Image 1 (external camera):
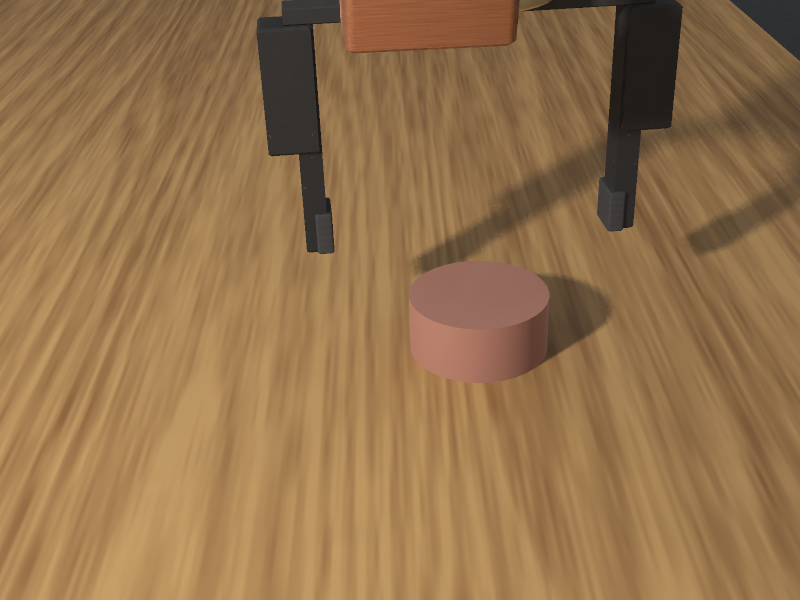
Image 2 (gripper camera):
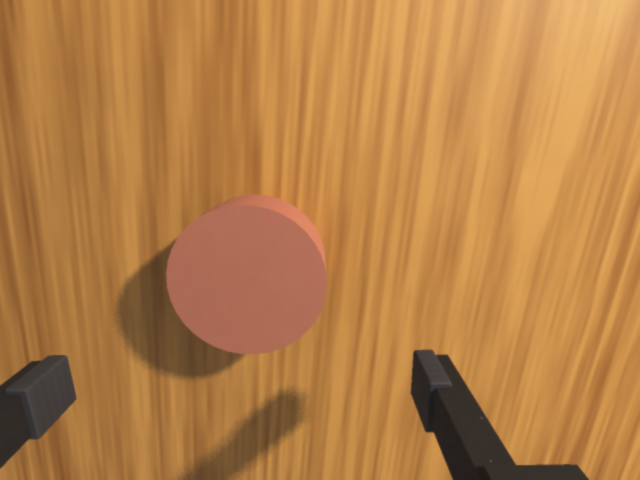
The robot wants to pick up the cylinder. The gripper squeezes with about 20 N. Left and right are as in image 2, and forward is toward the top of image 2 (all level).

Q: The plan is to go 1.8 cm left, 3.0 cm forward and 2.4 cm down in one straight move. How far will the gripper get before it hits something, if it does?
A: All the way
